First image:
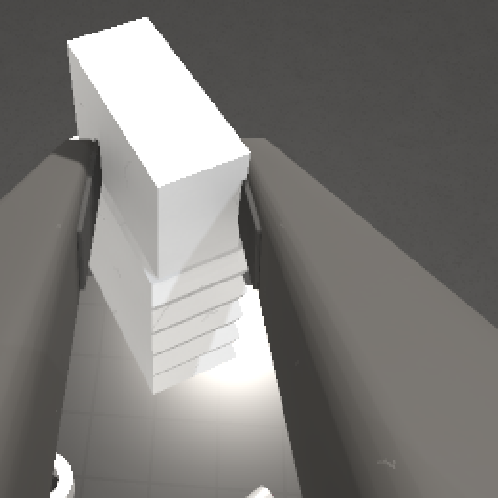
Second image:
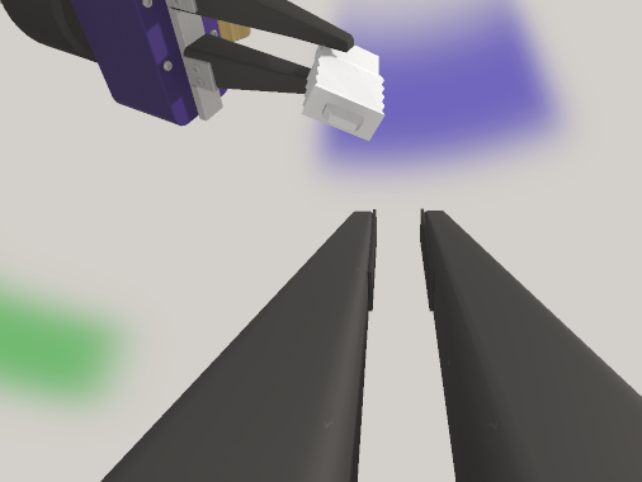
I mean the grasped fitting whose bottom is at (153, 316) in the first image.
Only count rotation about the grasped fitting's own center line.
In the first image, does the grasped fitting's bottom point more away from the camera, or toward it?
away
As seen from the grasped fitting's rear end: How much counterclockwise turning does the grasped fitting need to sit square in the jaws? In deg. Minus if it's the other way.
-25
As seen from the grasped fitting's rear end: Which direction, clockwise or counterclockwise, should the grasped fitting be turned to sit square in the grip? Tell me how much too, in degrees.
clockwise, 25°
